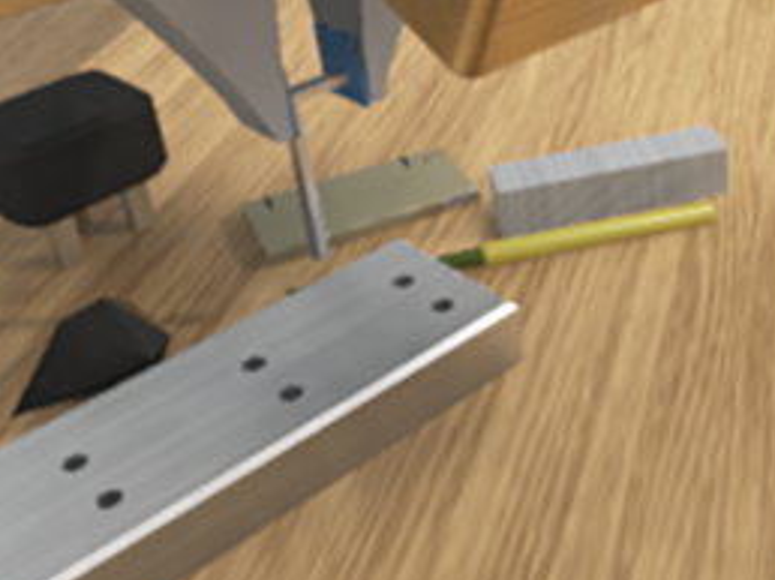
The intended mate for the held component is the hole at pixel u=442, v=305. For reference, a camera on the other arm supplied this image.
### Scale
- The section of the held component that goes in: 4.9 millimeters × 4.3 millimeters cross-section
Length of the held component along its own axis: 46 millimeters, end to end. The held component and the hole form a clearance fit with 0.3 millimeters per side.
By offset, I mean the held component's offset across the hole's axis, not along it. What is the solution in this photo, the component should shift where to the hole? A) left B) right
B
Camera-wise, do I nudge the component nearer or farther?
nearer
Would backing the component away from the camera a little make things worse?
Yes
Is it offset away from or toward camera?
Away
